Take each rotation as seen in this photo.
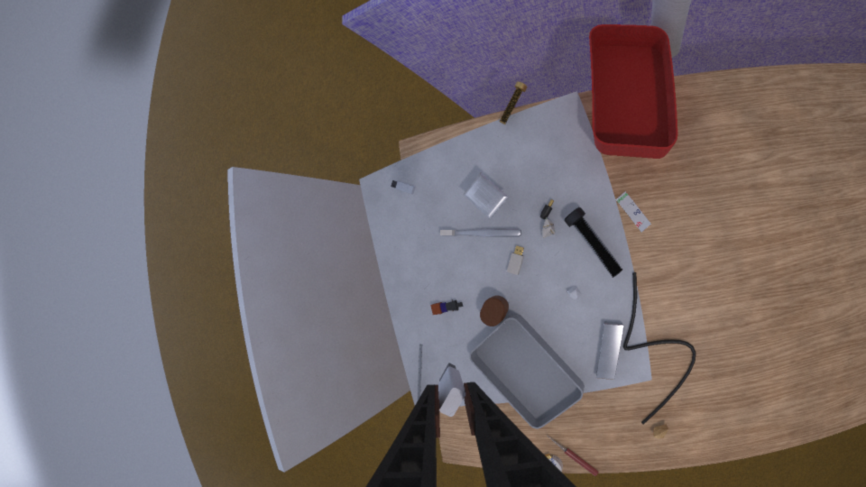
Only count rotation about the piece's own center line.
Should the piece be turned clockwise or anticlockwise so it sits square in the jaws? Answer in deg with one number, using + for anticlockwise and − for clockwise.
+30
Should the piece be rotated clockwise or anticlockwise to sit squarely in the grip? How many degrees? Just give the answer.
anticlockwise, 30°
